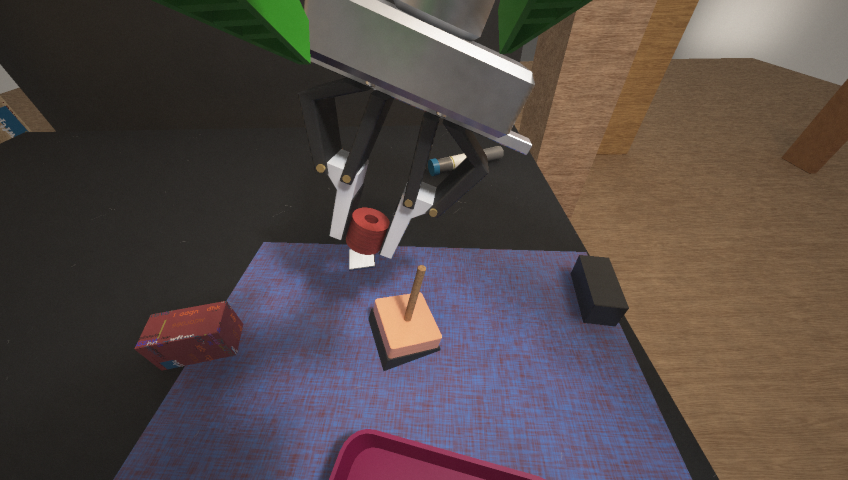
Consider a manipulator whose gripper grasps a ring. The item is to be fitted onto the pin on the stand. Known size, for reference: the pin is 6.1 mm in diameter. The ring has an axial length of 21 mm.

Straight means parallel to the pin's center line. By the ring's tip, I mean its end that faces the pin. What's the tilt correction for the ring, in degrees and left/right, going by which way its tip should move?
8° right

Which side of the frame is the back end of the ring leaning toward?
Right

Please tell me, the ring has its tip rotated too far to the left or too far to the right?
Too far to the left.

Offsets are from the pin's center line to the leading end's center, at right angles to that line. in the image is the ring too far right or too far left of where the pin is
too far left

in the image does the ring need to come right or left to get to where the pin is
right

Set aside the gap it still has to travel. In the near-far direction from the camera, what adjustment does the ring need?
Move it nearer the camera.

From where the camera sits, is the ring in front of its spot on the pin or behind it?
behind

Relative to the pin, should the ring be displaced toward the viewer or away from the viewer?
Toward the viewer
